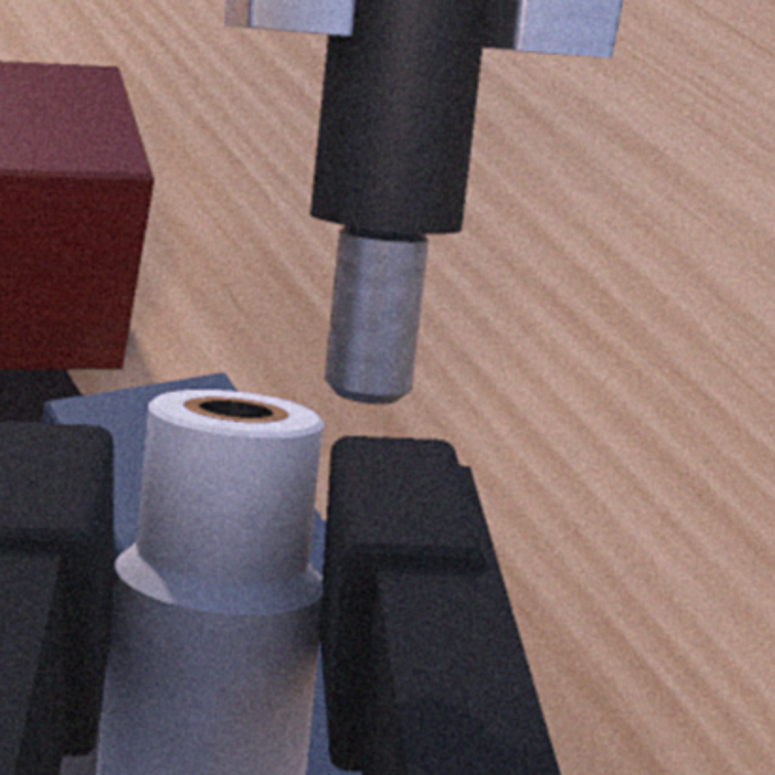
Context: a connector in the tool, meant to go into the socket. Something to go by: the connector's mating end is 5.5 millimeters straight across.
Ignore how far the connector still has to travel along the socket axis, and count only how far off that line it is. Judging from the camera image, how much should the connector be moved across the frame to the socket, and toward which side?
9.0 mm toward the left
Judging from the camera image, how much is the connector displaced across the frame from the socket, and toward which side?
9.0 mm toward the right
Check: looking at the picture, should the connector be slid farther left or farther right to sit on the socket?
Farther left
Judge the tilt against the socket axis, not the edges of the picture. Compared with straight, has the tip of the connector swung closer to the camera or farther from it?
farther
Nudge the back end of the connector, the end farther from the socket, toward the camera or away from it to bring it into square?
Away from it
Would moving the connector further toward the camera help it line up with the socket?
No
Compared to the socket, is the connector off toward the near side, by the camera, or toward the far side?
Toward the near side, 25.2 mm.
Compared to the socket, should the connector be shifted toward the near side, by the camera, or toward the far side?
Toward the far side, 25.2 mm.
